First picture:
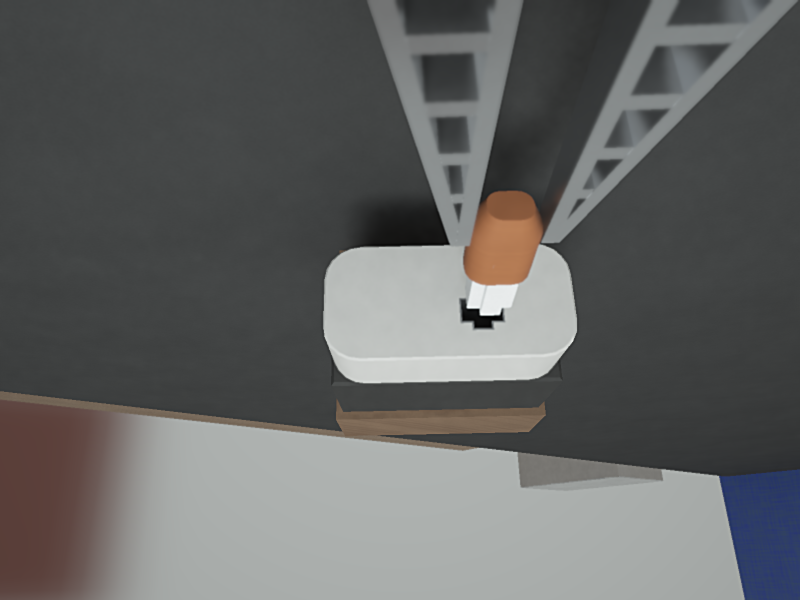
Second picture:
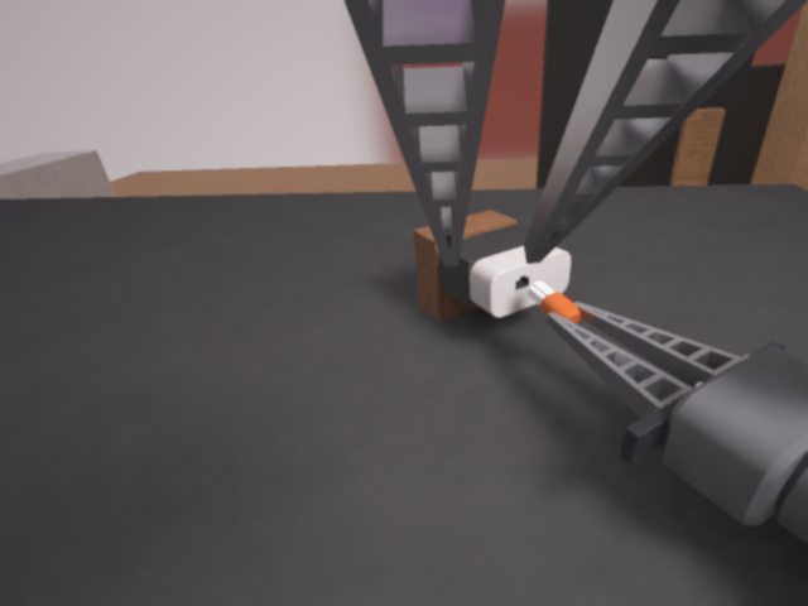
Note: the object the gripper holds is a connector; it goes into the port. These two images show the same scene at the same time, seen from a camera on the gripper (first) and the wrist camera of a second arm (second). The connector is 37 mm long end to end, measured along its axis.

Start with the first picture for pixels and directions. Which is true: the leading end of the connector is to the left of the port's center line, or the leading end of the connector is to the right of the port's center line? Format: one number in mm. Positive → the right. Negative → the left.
0.5
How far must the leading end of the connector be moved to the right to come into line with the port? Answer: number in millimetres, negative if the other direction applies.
-0.5
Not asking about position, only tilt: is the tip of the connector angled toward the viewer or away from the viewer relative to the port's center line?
toward
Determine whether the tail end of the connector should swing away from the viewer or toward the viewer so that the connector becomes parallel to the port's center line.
toward
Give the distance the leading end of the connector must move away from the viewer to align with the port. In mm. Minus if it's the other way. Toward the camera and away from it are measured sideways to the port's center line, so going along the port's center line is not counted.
1.2
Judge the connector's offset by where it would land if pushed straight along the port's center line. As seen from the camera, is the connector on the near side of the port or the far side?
near
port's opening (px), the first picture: x=481, y=310
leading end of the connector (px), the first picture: x=487, y=297
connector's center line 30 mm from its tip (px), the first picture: x=505, y=226
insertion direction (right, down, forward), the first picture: [0.01, 0.38, 0.93]
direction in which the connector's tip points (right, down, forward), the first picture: [-0.02, 0.53, 0.85]
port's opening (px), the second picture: x=522, y=283
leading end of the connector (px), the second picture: x=534, y=288
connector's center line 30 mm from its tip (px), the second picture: x=565, y=313
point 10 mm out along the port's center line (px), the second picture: x=532, y=288
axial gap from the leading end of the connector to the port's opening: 12.6 mm
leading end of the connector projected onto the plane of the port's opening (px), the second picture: x=522, y=281
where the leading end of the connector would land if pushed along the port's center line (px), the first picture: x=482, y=314
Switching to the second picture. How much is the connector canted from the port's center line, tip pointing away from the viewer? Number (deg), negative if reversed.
-5
